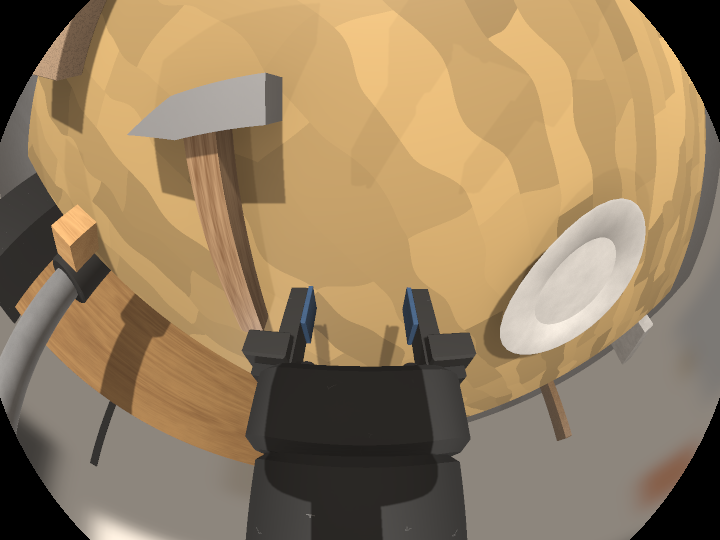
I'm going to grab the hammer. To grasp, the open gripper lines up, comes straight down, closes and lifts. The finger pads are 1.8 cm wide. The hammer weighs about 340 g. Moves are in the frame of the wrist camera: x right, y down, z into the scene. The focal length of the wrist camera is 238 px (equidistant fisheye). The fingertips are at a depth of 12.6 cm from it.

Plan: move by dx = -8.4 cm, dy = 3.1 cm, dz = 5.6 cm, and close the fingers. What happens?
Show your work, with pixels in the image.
Open fingertips: [235, 323] and [286, 327]
Their height above the table: 1.2 cm
Way in: clear.
The fingers overlap it by 0.5 cm from their tips.
Width at the pads: 2.0 cm
Once gripped, the pads press on it head-on.
Weight: about 340 g
Center of mass: [209, 125], 15.1 cm horizontally from the middle of where it's gripped
That's more twist than the pads can resist.
Answer: It swings in the fingers, since they grip too far from its center of mass.

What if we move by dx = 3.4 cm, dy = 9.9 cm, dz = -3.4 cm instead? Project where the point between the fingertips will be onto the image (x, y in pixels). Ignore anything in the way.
[422, 477]

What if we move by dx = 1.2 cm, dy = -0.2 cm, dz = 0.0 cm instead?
[381, 293]

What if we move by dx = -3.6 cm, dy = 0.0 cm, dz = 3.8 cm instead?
[309, 291]

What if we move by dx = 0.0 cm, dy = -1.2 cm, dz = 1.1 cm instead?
[359, 275]
